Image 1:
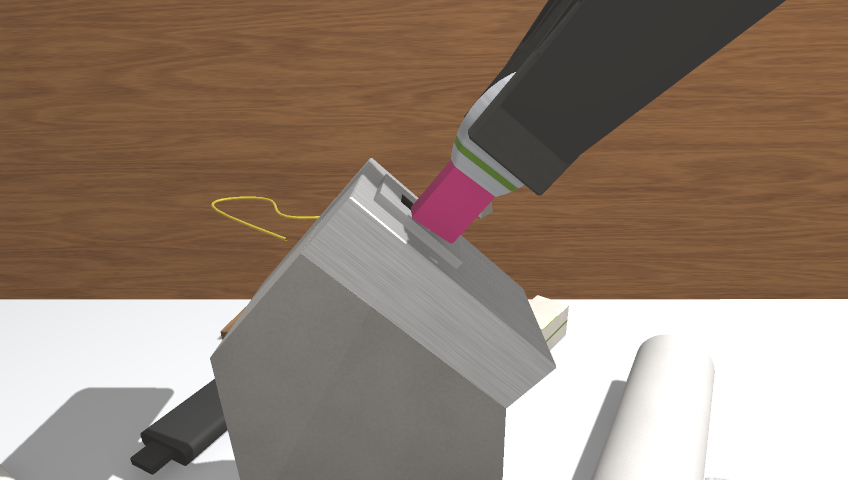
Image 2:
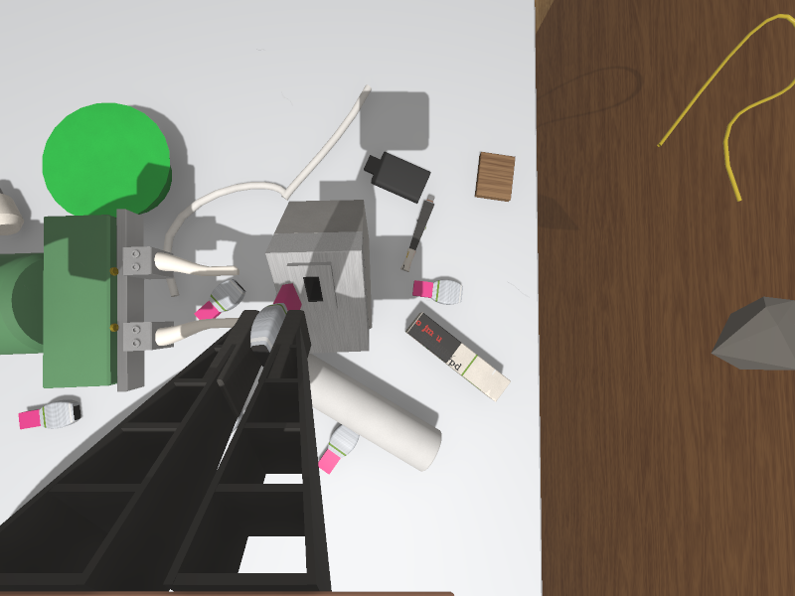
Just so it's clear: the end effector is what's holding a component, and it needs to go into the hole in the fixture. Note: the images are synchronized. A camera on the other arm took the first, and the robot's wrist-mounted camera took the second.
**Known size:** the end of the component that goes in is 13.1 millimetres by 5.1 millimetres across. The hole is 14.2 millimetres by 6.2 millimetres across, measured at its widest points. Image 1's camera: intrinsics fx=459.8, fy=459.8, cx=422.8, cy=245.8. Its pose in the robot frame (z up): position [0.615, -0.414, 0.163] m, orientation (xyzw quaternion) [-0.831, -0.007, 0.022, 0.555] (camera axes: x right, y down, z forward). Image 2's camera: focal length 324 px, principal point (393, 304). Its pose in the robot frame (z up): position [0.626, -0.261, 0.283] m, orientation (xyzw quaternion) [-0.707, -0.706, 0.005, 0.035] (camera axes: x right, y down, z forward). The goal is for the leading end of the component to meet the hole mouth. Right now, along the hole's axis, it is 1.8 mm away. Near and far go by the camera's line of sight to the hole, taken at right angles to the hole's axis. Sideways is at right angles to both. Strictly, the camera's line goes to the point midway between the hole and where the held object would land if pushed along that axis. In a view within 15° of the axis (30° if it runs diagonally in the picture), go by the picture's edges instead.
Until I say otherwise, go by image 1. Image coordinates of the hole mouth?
(422, 216)
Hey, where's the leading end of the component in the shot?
(430, 226)
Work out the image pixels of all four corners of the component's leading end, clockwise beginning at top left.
(410, 209), (447, 234), (450, 243), (412, 218)
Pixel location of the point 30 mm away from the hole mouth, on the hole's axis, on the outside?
(501, 133)
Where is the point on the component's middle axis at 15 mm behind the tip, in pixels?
(469, 182)
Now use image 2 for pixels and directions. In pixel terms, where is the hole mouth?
(313, 289)
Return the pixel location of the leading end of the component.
(292, 294)
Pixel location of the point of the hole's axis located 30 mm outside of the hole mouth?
(304, 333)
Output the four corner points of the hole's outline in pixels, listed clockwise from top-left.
(304, 278), (317, 277), (321, 300), (309, 300)
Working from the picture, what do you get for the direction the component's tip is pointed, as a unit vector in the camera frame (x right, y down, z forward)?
[0.00, -0.60, 0.80]
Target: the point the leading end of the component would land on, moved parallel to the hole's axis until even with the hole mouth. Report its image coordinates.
(293, 292)
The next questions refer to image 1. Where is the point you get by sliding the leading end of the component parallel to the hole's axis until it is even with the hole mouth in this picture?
(426, 231)
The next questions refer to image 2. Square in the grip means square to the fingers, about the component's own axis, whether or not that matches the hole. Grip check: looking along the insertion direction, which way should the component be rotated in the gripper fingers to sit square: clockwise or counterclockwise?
Clockwise
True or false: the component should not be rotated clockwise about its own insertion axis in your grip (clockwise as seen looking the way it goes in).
False
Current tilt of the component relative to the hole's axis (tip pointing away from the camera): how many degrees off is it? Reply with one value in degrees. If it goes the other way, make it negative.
+2
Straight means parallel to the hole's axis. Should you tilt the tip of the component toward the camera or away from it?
toward
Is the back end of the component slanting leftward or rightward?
It slants leftward.
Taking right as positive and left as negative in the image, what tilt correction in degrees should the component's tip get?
-4°
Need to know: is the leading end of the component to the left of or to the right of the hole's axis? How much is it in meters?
0.0090 m left
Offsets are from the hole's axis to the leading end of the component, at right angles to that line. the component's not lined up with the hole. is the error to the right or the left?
to the left
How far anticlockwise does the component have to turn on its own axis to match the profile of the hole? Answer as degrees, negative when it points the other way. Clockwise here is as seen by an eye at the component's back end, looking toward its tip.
-10
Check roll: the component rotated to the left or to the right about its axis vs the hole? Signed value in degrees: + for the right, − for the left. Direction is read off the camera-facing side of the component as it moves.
-10
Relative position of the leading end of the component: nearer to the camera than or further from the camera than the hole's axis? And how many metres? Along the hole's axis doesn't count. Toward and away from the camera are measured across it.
0.0046 m further
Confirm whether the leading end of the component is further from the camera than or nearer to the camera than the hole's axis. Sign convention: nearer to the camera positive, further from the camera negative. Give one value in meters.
-0.0046
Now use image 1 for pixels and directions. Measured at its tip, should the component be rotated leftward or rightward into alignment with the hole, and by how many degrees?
Leftward, 3°
